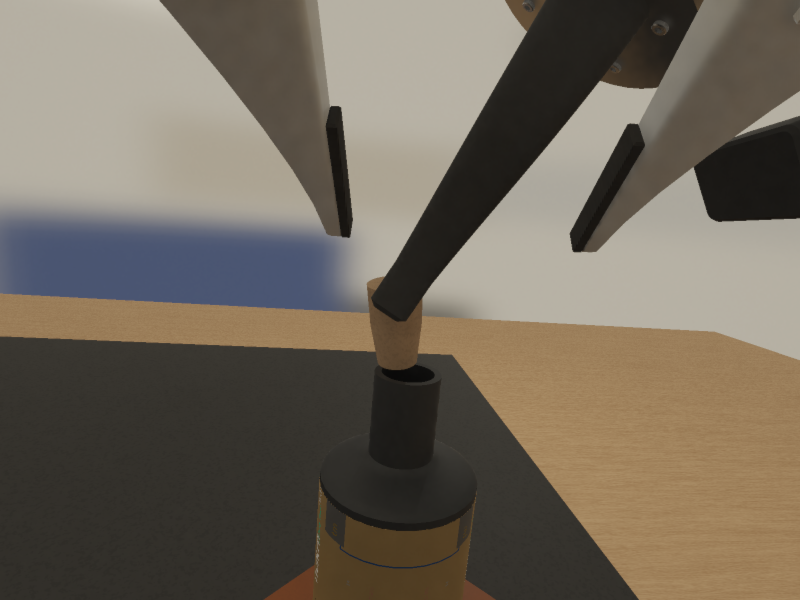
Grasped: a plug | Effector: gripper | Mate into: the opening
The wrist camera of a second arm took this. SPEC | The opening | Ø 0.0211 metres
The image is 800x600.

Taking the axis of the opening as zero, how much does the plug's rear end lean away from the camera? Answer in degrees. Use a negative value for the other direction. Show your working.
Tip at [397, 360]
10 mm back along its center line: [396, 338]
If it were straight, that would be at [399, 337]
The difference has a component of 0.9 px closer to the camera
At about 0.68 px/mm, that's 0.9 / 0.68 = 1.3 mm
Its rear end leans asin(1.3 / 10) = 7° that way, so its tip points farther from the camera
=> -7
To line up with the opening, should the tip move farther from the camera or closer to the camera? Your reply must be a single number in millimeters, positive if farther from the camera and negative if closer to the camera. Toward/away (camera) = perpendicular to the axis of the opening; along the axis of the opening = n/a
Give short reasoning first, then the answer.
Tip at [397, 360], opening at [408, 372]
Gap along the axis ≈ 2.3 mm
Pushed straight in, it lands at [396, 366]
Its miss has a component of 5.3 px farther from the camera
Scale that way ≈ 0.85 px/mm
Offset = 5.3 / 0.85 = 6.2 mm
=> -6.2
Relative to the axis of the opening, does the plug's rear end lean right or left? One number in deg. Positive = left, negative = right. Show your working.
Tip at [397, 360]
10 mm back along its center line: [396, 338]
If it were straight, that would be at [399, 337]
The difference has a component of 2.6 px left
At about 2.49 px/mm, that's 2.6 / 2.49 = 1.0 mm
Its rear end leans asin(1.0 / 10) = 6° that way, so its tip points right
=> 6
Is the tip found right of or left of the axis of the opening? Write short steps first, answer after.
Tip at [397, 360], opening at [408, 372]
Gap along the axis ≈ 2.3 mm
Pushed straight in, it lands at [396, 366]
Its miss has a component of 11.9 px left
Scale that way ≈ 2.49 px/mm
Offset = 11.9 / 2.49 = 4.8 mm
=> left
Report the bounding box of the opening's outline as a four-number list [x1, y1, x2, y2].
[381, 363, 434, 382]
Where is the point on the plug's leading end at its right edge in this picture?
[416, 360]
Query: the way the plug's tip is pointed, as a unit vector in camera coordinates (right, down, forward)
[0.03, 0.95, 0.32]
